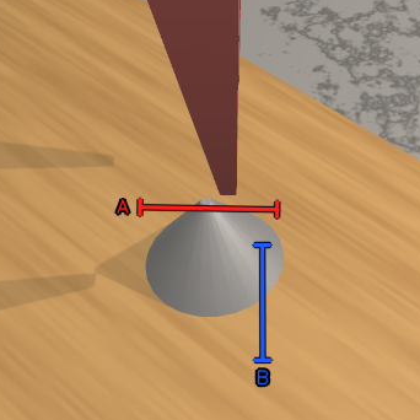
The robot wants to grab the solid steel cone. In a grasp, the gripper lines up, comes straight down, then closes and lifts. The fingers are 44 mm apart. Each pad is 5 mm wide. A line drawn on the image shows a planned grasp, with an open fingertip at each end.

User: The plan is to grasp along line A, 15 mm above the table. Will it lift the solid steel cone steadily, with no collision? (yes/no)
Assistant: no
